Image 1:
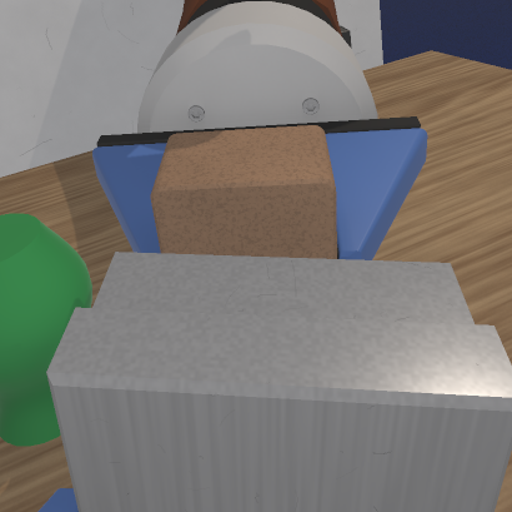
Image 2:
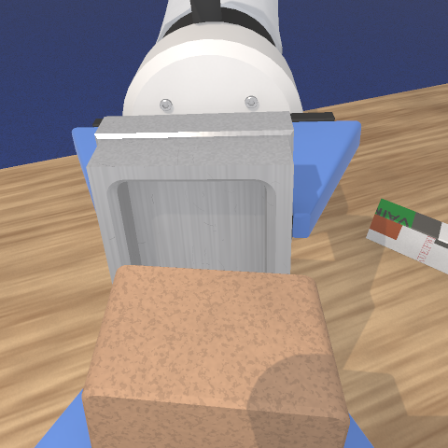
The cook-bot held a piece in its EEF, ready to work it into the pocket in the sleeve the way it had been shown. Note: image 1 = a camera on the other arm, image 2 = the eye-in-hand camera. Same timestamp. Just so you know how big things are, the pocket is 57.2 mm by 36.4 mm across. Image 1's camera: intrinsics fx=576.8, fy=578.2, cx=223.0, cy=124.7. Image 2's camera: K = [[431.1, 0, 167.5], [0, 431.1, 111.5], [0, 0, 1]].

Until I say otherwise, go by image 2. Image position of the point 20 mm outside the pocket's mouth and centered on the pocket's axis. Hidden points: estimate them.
[189, 345]
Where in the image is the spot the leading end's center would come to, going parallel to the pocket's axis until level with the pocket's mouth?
[216, 268]
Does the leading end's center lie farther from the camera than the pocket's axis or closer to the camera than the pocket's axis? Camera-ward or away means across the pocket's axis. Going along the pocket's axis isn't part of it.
closer
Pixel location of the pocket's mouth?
[196, 274]
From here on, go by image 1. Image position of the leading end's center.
[252, 298]
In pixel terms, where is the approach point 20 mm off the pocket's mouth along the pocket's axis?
[277, 330]
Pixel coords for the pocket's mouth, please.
[276, 420]
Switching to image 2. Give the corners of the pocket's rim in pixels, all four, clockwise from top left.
[113, 186], [267, 186], [267, 348], [143, 341]
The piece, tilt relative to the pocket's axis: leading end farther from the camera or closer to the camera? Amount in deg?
farther, 1°
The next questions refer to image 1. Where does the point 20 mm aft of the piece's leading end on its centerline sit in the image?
[253, 238]
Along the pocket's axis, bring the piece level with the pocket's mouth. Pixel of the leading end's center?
[244, 408]
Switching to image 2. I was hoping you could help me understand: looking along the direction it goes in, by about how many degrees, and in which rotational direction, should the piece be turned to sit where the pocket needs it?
4° counterclockwise
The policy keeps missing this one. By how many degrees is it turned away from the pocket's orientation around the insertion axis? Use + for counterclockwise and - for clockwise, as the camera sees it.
-4°
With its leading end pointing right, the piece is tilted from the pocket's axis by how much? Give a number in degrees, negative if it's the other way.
-1
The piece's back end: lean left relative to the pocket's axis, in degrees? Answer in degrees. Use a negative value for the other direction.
-1
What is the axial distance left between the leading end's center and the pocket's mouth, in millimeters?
26 mm
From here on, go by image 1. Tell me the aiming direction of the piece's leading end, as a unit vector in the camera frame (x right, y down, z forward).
[-0.06, 0.45, -0.89]
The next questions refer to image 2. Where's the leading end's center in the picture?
[211, 368]
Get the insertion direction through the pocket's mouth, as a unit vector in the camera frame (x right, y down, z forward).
[0.13, -0.46, 0.88]
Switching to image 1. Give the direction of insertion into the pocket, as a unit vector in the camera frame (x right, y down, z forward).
[-0.09, 0.44, -0.90]
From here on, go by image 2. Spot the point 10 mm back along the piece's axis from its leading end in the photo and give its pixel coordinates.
[211, 421]
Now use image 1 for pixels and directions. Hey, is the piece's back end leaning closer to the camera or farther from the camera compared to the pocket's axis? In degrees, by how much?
closer, 1°
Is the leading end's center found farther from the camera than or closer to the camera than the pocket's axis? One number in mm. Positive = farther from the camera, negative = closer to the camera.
-2
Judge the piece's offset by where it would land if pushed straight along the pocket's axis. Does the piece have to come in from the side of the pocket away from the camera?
No
